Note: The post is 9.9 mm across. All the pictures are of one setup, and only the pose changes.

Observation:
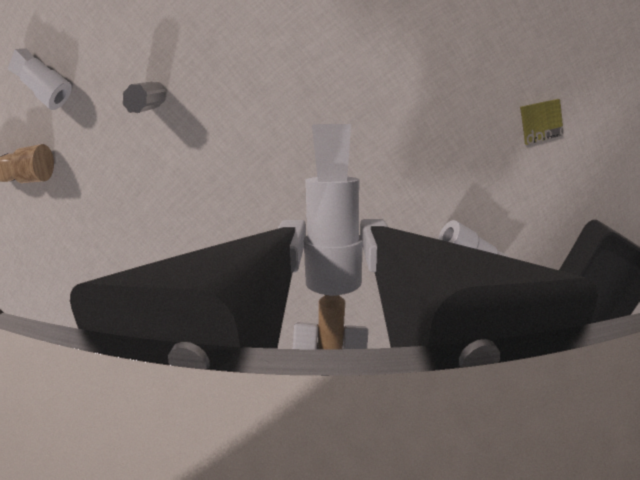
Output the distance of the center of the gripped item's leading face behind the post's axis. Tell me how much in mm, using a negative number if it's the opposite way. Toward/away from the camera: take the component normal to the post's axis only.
-0.2
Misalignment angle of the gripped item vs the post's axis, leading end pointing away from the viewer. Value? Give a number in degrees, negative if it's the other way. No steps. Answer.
-2
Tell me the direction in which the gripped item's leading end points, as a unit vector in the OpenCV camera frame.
[0.02, 0.95, 0.30]

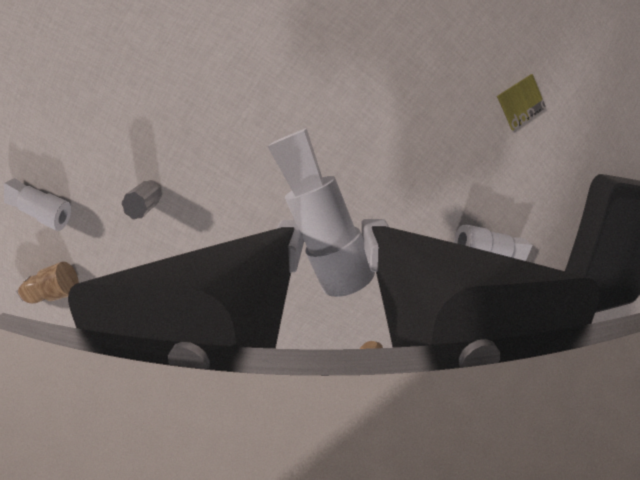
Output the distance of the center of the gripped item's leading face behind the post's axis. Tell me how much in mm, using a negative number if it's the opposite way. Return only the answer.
1.1
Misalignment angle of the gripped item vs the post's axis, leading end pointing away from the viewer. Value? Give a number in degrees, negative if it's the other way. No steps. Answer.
4
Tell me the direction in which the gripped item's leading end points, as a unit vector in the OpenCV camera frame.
[0.37, 0.86, 0.35]

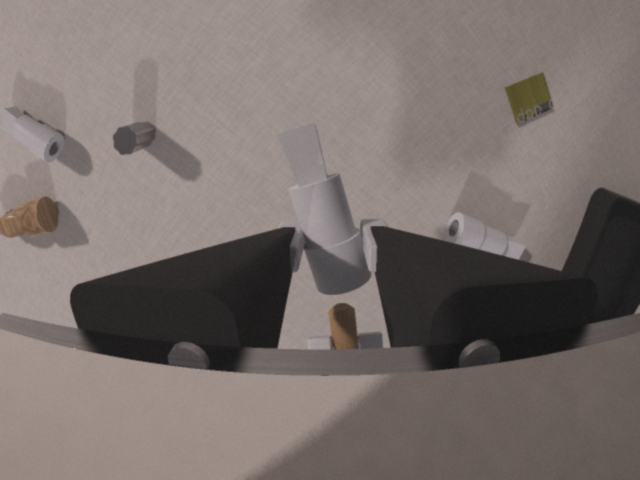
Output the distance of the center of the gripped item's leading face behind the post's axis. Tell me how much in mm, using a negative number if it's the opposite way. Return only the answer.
1.2
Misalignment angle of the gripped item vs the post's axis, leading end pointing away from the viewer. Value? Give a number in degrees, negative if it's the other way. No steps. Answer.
-1
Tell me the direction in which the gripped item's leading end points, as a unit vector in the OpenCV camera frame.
[0.29, 0.92, 0.26]

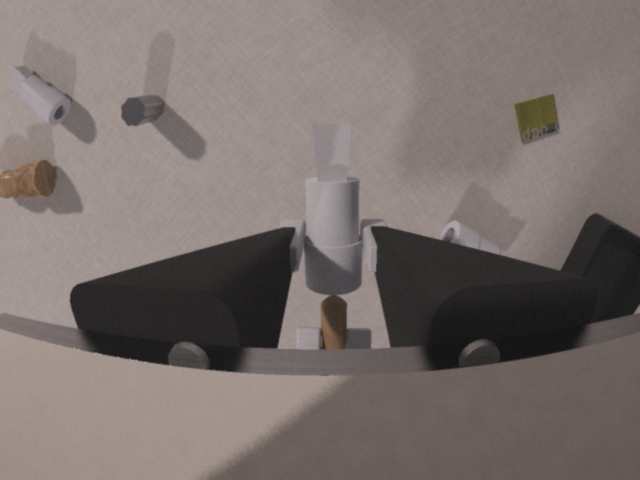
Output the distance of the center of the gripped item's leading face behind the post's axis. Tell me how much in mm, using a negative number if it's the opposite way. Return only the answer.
0.0
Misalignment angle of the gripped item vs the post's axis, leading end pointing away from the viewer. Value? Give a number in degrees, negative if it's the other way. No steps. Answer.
0
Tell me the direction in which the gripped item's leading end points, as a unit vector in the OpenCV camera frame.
[0.02, 0.95, 0.30]

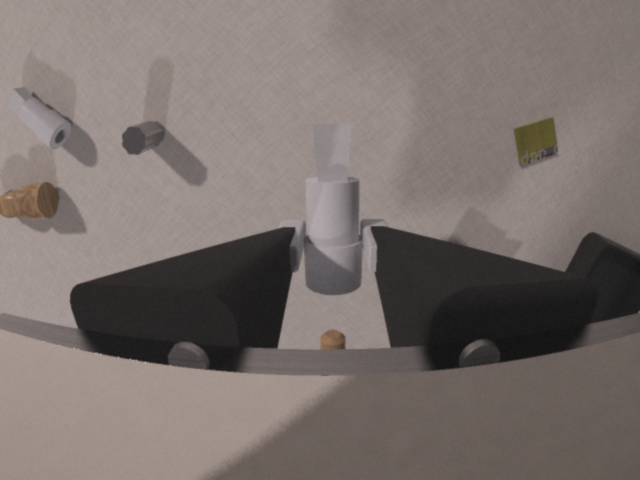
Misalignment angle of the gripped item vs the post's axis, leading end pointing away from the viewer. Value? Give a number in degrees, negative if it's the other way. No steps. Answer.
0
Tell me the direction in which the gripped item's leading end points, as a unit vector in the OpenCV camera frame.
[0.02, 0.95, 0.30]

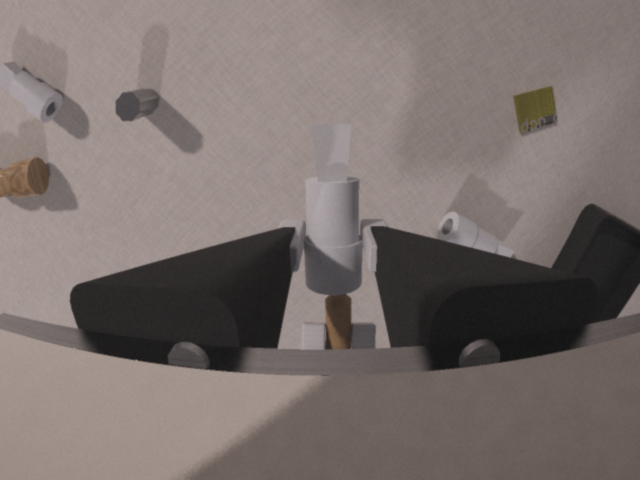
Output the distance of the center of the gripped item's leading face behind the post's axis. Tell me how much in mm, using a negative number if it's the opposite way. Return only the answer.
-1.0
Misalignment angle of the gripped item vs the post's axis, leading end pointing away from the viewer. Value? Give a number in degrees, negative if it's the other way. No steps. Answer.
-3
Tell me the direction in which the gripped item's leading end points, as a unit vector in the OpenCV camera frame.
[0.02, 0.95, 0.30]

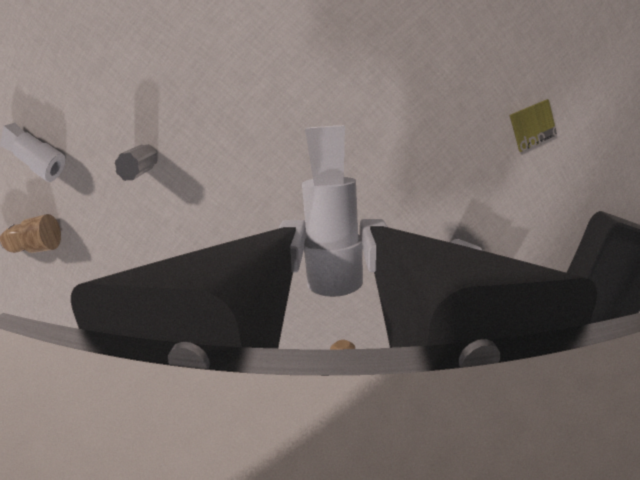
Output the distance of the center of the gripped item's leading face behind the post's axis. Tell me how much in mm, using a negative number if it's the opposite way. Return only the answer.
3.9
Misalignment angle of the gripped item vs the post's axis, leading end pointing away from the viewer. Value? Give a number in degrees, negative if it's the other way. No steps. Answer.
3
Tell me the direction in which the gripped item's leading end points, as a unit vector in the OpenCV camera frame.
[0.07, 0.94, 0.35]

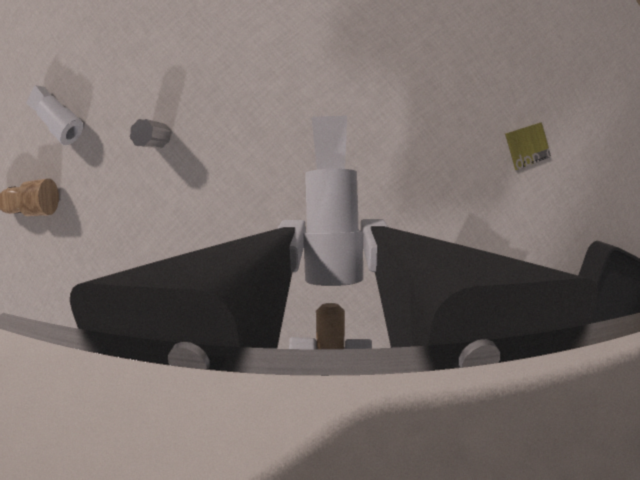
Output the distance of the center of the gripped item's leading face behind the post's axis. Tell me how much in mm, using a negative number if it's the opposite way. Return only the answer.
2.5
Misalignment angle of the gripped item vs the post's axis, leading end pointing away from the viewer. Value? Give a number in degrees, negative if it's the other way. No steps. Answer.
0
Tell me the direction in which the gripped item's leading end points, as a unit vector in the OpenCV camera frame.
[0.03, 1.00, 0.06]
